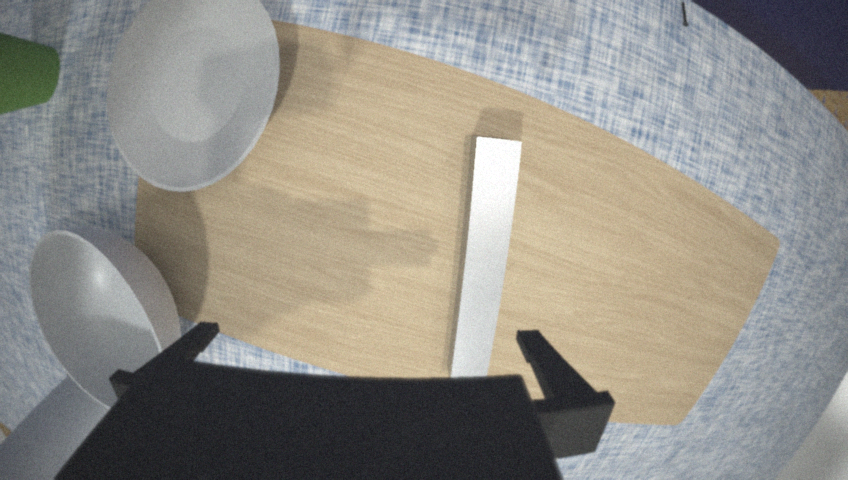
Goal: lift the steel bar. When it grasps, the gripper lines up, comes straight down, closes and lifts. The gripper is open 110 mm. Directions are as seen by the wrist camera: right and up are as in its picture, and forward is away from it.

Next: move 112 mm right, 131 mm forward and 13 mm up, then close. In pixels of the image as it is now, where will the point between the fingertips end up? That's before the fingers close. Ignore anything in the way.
[548, 267]

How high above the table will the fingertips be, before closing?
11 mm

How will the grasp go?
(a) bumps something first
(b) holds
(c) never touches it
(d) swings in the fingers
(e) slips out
a

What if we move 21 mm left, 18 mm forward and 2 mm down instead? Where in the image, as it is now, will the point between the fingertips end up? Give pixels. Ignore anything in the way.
[317, 327]

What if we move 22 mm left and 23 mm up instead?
[296, 270]
